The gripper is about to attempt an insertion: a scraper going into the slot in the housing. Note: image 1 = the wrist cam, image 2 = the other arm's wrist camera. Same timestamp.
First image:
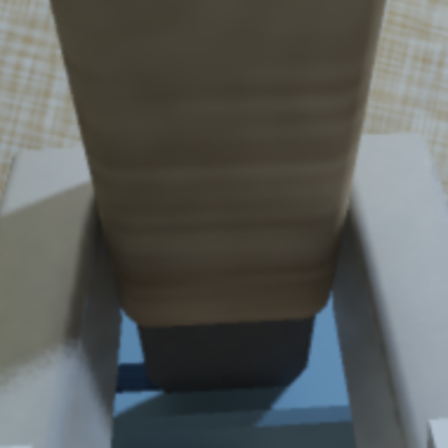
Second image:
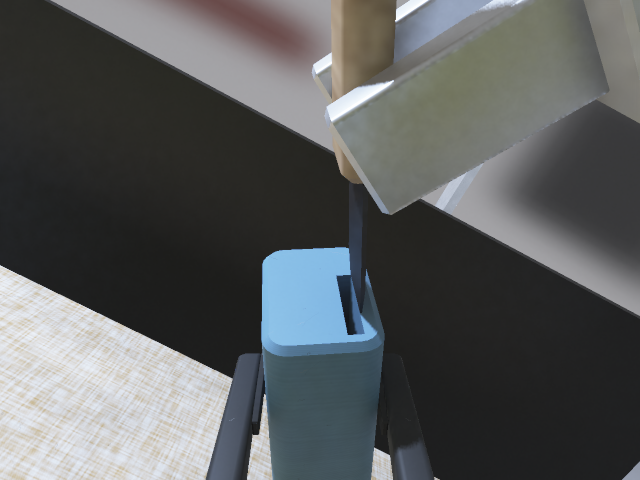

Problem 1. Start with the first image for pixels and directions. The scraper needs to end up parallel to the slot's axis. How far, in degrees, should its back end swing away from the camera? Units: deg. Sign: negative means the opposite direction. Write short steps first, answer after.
Tip at [227, 387]
50 mm back along its center line: [224, 224]
If it were straight, that would be at [222, 237]
The difference has a component of 12.1 px further from the camera
At about 9.73 px/mm, that's 12.1 / 9.73 = 1.2 mm
Its back end leans asin(1.2 / 50) = 1° that way, so its tip points nearer to the camera
Final answer: -1

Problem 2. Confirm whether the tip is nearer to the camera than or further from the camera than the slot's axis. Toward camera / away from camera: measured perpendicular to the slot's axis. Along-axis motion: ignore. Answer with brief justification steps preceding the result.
The first image: tip at [227, 387], slot at [199, 373]
The second image: tip at [355, 292], slot at [349, 302]
Let g be the gap along the axis, d the offset away from the first image's camera, and s the offset to the right in the first image
s ≈ 3.6 mm
In the first image it looks -2.3 mm out along the axis: 0.29 g + 0.96 d - 0.04 s = -2.3
In the second image it looks 2.7 mm out along the axis: 0.78 g - 0.13 d + 0.62 s = 2.7
Solving: g = 0.2 mm, d = -2.3 mm
Final answer: Nearer

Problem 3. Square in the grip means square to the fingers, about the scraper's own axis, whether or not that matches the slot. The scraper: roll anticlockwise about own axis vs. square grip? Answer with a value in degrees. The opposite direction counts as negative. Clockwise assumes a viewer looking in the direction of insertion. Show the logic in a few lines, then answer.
Across its tip, its midline runs from [167, 391] to [288, 384]
Square in the fingers, that would run from [167, 391] to [288, 384]
So it's rolled about 0°
Final answer: 0

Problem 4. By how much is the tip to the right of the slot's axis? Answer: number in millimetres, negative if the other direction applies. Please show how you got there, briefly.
Tip at [227, 387], slot at [199, 373]
Gap along the axis ≈ 0.2 mm
Pushed straight in, it lands at [227, 388]
Its miss has a component of 27.4 px to the right
Scale that way ≈ 7.53 px/mm
Offset = 27.4 / 7.53 = 3.6 mm
Final answer: 3.6

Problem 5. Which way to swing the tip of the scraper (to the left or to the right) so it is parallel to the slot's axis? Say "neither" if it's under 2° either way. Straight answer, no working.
neither
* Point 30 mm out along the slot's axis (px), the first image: [190, 293]
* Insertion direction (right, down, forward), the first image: [-0.04, 0.52, 0.85]
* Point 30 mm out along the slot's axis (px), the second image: [354, 194]
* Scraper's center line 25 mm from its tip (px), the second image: [357, 205]
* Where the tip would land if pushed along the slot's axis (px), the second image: [355, 292]
